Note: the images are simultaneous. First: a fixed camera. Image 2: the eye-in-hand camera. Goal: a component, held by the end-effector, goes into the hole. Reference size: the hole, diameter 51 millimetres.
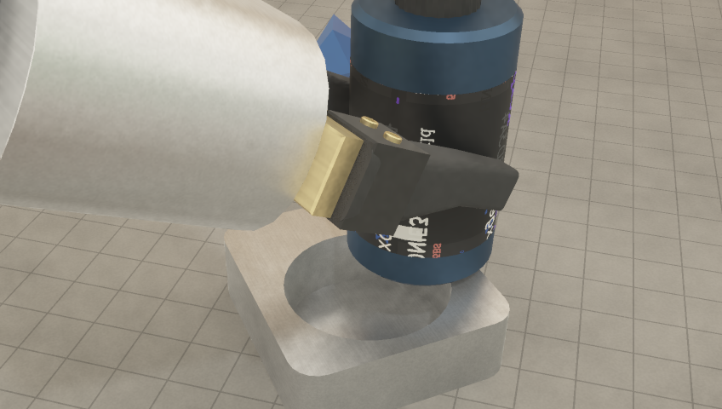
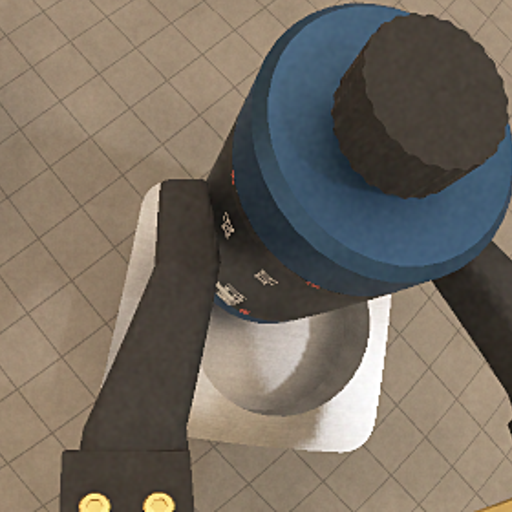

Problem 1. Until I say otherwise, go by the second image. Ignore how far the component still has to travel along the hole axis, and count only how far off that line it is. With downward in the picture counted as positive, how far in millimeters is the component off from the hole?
-23.4 mm
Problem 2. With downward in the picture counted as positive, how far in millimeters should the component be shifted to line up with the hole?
+23.4 mm
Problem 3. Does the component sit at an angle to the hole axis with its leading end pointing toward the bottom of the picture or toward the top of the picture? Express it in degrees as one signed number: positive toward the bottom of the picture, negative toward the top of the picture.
+0.7
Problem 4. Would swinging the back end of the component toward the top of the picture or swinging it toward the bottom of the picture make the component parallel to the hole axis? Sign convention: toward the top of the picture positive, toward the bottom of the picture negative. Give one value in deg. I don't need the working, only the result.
-0.7
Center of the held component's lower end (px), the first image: (418, 244)
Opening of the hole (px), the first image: (367, 282)
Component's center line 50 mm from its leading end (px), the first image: (429, 103)
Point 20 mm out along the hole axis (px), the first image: (369, 229)
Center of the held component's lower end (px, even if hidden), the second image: (268, 240)
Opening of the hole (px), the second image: (285, 324)
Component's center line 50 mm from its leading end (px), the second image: (333, 186)
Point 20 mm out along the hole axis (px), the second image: (310, 319)
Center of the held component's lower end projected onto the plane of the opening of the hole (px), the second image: (266, 242)
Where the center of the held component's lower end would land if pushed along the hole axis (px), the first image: (418, 249)
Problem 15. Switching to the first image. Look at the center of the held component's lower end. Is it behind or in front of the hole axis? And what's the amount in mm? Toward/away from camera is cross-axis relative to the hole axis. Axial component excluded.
Behind, 18.1 mm
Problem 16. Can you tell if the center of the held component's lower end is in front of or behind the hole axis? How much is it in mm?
Behind, 18.1 mm
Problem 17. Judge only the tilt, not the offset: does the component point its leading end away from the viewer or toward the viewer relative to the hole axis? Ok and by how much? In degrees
Toward, 0.7°
